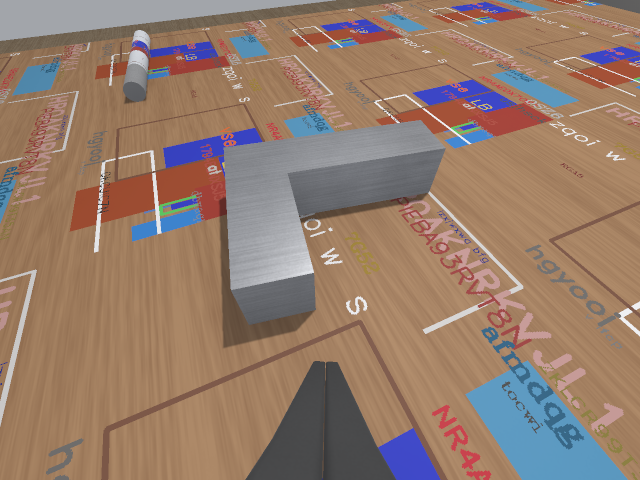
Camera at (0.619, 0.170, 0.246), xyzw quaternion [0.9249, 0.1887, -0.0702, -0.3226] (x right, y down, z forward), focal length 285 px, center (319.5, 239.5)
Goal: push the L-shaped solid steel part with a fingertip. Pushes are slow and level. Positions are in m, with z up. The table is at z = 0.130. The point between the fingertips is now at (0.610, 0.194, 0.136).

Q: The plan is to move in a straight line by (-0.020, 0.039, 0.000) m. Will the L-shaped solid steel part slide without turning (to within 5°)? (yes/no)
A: yes

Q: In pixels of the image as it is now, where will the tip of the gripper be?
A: (317, 272)

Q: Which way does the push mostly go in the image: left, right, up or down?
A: up

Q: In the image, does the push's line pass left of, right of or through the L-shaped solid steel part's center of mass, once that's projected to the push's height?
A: Through it

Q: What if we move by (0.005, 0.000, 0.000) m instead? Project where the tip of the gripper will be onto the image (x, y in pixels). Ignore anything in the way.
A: (338, 382)
